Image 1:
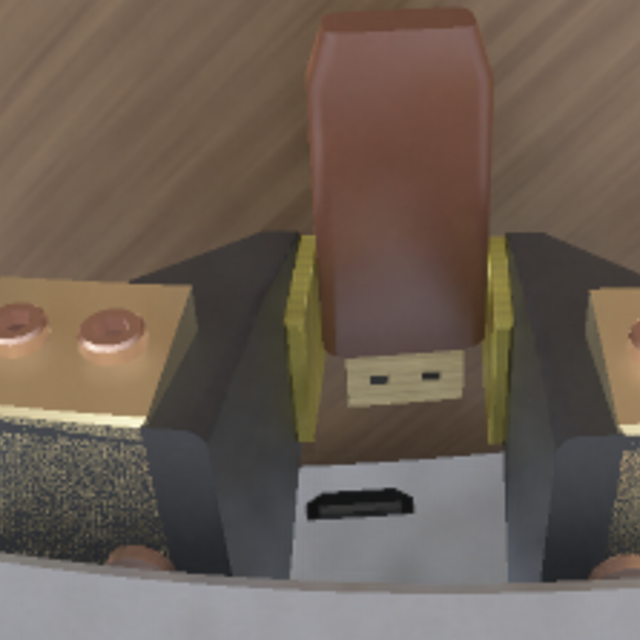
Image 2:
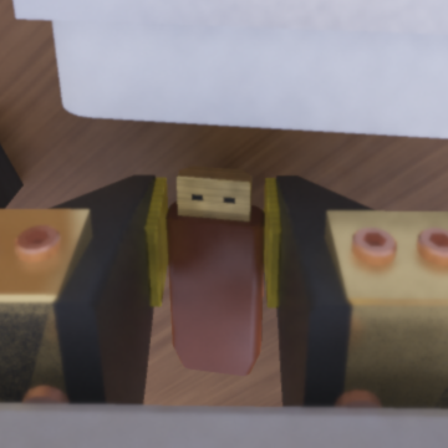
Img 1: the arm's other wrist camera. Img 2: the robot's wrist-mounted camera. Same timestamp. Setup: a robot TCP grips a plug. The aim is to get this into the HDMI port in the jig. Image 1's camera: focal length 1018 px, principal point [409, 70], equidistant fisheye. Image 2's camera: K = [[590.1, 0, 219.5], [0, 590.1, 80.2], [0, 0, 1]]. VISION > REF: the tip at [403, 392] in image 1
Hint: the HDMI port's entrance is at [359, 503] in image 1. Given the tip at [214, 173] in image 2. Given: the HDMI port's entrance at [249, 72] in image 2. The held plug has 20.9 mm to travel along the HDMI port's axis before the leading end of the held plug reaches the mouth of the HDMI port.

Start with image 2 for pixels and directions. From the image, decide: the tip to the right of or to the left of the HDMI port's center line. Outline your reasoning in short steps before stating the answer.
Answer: Tip at [214, 173], HDMI port at [249, 72]
Gap along the axis ≈ 20.9 mm
Pushed straight in, it lands at [213, 72]
Its miss has a component of 35.4 px to the left
Scale that way ≈ 5.68 px/mm
Offset = 35.4 / 5.68 = 6.2 mm
Answer: Left

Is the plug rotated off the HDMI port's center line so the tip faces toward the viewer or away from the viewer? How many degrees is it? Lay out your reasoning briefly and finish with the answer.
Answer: Tip at [214, 173]
30 mm back along its center line: [216, 295]
If it were straight, that would be at [216, 295]
The difference has a component of 0.0 px away from the viewer
At about 3.47 px/mm, that's 0.0 / 3.47 = 0.0 mm
Its rear end leans asin(0.0 / 30) = 0° that way
Answer: 0°

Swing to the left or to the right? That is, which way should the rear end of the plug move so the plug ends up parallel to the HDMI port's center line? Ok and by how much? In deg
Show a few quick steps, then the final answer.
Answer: Tip at [214, 173]
30 mm back along its center line: [216, 295]
If it were straight, that would be at [216, 295]
The difference has a component of 0.0 px to the left
At about 4.74 px/mm, that's 0.0 / 4.74 = 0.0 mm
Its rear end leans asin(0.0 / 30) = 0° that way
Answer: 0°

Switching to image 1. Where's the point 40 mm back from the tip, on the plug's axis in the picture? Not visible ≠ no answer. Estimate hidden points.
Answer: [399, 101]

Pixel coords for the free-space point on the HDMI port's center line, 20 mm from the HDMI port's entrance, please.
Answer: [353, 397]

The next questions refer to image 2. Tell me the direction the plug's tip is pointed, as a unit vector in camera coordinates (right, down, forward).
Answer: [-0.01, -0.92, -0.40]

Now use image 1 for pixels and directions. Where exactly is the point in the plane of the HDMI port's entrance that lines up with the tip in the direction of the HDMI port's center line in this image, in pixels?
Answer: [405, 503]
